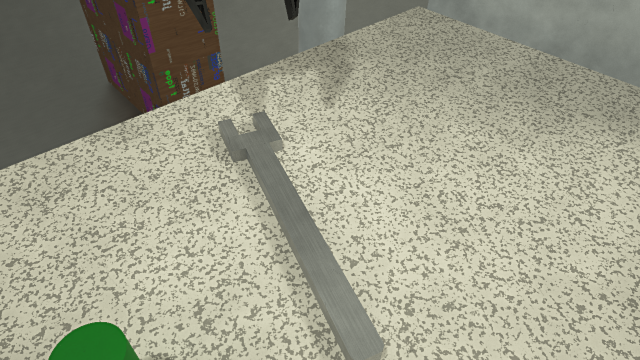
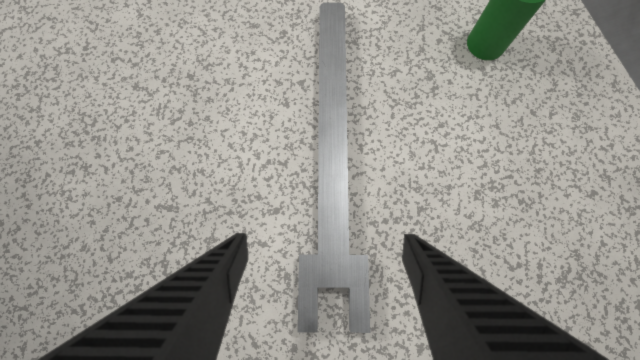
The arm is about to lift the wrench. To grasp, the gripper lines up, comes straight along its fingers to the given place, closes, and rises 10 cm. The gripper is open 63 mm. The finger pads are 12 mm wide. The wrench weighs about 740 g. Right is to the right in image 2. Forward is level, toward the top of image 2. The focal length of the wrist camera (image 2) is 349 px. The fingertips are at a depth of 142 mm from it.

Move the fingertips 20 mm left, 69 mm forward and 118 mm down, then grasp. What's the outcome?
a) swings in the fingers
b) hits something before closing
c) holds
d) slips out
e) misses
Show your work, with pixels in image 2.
Open fingertips: (258, 169) and (338, 169)
Their height above the table: 10 mm
Way in: a finger hits the wrench at (342, 180).
Answer: b
